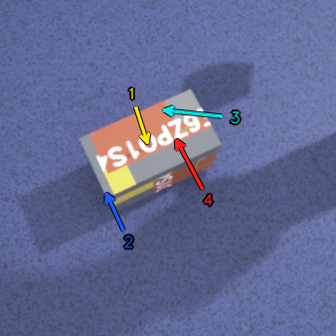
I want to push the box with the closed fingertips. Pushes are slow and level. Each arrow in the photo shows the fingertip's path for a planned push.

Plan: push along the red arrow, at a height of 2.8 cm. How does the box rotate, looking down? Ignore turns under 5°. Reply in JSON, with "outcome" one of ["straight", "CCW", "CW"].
{"outcome": "CCW"}

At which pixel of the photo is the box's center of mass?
(150, 153)

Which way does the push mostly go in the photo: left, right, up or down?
up

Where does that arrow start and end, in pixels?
From (202, 188) to (176, 140)
